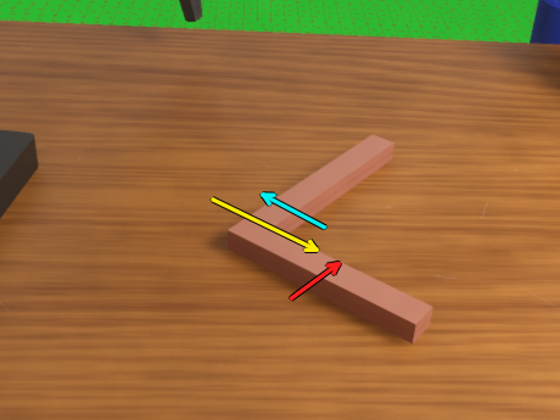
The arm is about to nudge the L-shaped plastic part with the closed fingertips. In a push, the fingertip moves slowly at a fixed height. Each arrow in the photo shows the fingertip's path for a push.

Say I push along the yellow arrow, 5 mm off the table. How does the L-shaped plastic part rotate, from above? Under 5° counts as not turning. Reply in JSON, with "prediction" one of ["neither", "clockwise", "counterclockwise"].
{"prediction": "counterclockwise"}

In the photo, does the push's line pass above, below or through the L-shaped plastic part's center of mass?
Below it

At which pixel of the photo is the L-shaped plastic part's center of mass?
[325, 225]

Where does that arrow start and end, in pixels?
From [212, 199] to [316, 249]
